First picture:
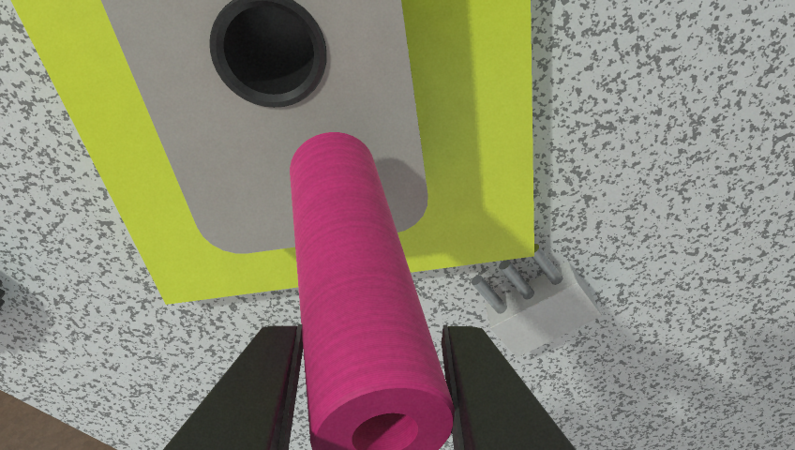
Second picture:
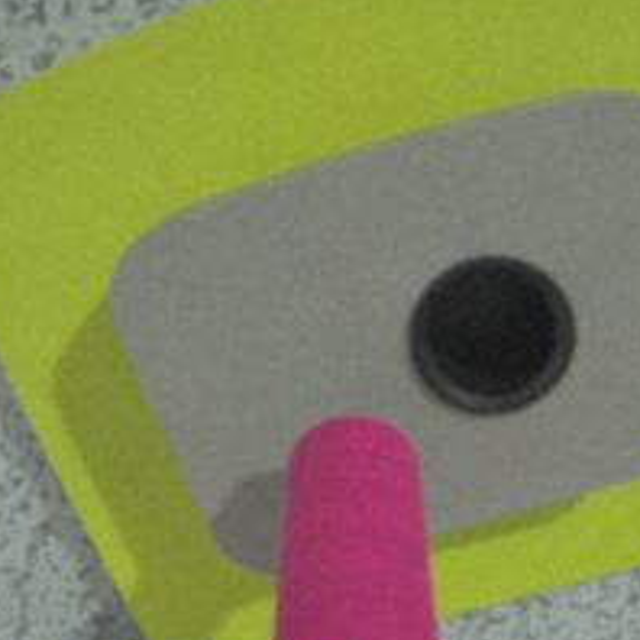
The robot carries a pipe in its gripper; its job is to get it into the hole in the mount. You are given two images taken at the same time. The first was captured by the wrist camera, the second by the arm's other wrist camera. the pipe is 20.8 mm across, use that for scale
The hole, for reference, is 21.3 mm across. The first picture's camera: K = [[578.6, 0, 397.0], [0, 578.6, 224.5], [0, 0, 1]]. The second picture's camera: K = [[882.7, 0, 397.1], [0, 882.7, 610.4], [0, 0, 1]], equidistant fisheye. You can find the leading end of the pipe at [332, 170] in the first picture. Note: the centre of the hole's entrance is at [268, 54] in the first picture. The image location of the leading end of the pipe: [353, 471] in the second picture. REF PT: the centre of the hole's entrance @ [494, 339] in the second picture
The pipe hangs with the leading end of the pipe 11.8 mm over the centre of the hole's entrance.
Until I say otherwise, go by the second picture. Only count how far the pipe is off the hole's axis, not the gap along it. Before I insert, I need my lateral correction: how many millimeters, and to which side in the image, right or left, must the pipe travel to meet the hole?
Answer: 25 mm, right
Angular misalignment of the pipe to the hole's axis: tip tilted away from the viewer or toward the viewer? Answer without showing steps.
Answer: Toward
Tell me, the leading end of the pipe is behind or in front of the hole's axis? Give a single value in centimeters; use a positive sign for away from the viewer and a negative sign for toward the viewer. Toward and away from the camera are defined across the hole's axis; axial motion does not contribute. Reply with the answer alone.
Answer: 1.4
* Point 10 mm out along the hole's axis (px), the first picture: [261, 68]
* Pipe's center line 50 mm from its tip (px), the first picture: [360, 309]
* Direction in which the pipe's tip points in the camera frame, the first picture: [-0.19, -0.56, 0.80]
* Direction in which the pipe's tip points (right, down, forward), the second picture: [-0.05, -0.69, 0.72]
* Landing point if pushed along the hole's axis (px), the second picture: [354, 441]
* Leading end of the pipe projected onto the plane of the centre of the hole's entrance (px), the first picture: [335, 148]
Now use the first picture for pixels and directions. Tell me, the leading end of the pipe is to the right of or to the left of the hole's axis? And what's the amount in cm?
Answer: Right, 2.2 cm
